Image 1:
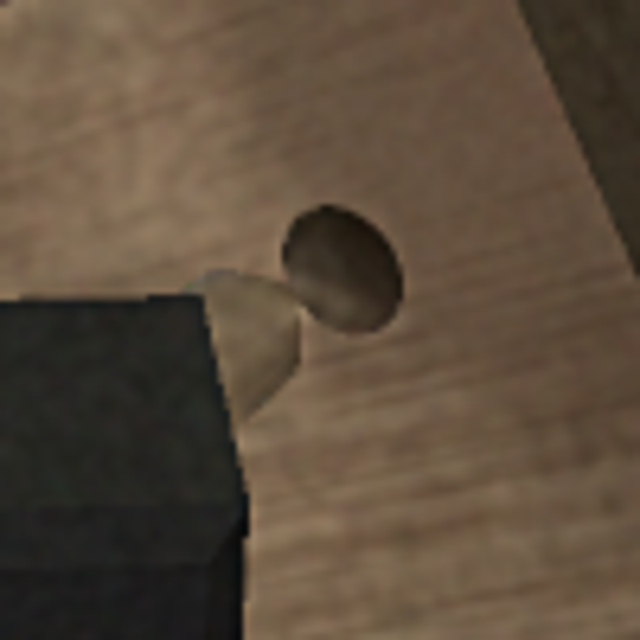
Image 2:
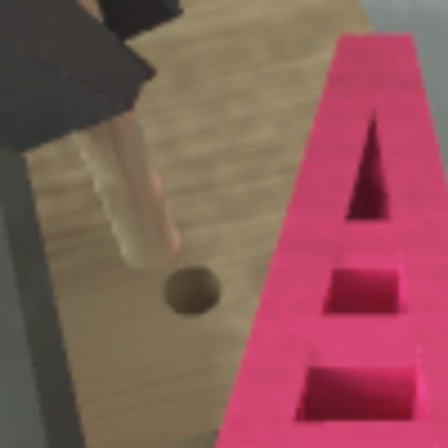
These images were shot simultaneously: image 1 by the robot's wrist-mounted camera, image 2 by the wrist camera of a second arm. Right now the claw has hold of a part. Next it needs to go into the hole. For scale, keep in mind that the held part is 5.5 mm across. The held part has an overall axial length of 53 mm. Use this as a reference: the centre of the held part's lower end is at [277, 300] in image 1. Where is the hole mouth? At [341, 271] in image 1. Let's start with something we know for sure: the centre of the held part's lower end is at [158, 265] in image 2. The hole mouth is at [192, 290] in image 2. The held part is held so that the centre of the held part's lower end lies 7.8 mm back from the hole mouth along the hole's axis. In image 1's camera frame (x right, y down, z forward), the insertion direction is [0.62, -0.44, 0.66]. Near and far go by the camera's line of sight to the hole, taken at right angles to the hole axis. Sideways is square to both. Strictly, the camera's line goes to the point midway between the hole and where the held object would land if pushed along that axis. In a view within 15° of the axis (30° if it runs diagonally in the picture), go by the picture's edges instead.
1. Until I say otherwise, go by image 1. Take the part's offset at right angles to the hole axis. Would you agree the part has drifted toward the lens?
Yes

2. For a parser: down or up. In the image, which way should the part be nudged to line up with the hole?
down
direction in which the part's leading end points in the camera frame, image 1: [0.54, -0.44, 0.71]
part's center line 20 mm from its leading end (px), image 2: [109, 134]
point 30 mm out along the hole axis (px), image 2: [155, 97]
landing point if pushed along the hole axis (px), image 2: [167, 309]
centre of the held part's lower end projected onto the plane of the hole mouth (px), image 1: [379, 224]

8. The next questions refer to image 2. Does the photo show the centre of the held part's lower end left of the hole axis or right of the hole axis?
left
